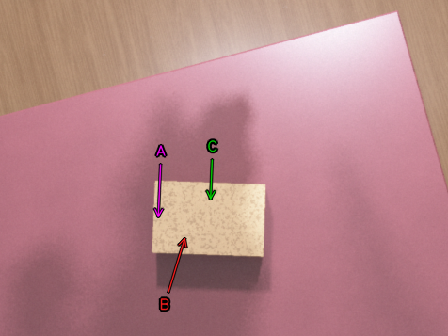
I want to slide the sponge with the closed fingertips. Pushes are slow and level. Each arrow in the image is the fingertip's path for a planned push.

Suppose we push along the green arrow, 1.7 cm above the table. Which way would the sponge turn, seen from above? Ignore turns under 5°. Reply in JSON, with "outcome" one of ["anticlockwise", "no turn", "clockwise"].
{"outcome": "no turn"}
